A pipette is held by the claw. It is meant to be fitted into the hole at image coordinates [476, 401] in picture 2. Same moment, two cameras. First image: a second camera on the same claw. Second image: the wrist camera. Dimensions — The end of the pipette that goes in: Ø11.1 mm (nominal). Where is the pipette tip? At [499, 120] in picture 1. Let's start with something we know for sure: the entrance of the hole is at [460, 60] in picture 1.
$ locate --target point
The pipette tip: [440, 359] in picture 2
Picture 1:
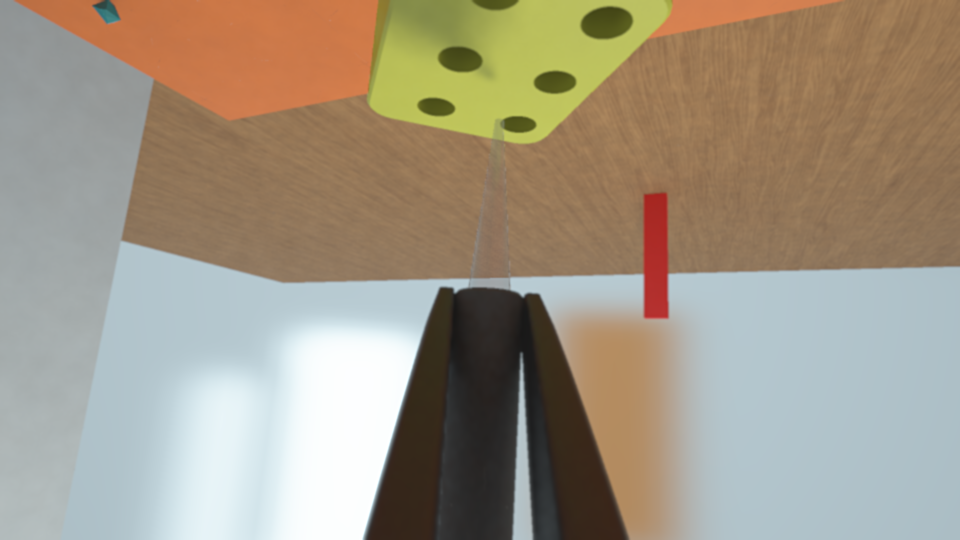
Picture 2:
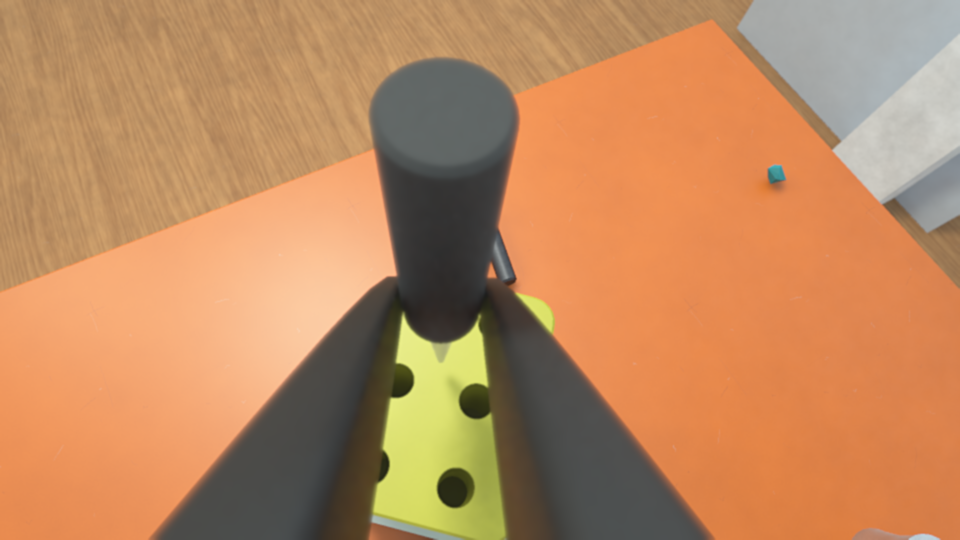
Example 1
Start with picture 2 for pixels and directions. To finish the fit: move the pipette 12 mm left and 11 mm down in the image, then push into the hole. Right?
Not yet. That move goes the wrong way. Shift the pipette 12 mm right and 11 mm down in the image. Then push it straight in.
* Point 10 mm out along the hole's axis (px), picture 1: [457, 95]
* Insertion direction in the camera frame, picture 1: [0.06, -0.98, 0.20]
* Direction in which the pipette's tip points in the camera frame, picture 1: [0.06, -0.98, 0.20]
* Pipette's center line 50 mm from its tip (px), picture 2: [441, 305]
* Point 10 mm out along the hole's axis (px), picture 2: [478, 395]
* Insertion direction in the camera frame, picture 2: [-0.07, 0.40, 0.91]
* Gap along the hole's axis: 10 mm
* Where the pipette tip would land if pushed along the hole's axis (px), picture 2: [440, 367]
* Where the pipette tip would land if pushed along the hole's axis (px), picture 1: [501, 86]
